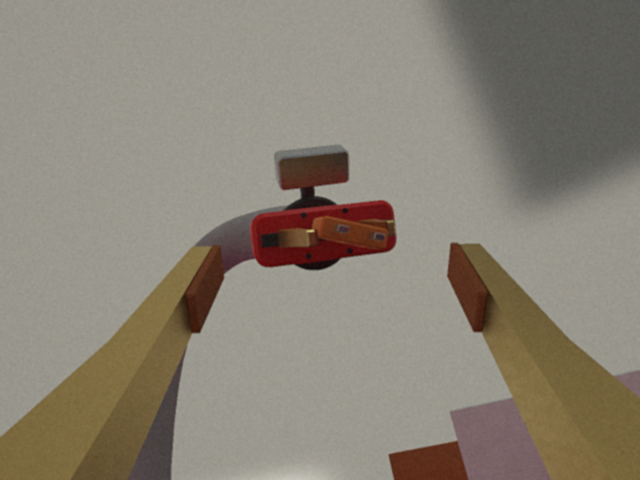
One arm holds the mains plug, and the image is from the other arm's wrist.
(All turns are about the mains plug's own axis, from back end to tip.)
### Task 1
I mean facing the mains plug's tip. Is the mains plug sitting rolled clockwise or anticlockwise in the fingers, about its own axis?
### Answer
clockwise
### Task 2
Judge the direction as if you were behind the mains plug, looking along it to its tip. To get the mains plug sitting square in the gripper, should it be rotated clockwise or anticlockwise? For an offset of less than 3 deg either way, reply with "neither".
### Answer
clockwise
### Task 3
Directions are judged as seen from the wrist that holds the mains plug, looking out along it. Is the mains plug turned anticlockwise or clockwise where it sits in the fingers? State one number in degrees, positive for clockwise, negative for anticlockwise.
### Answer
-18.5
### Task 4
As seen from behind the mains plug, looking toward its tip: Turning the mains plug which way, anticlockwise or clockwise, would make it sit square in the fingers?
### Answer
clockwise
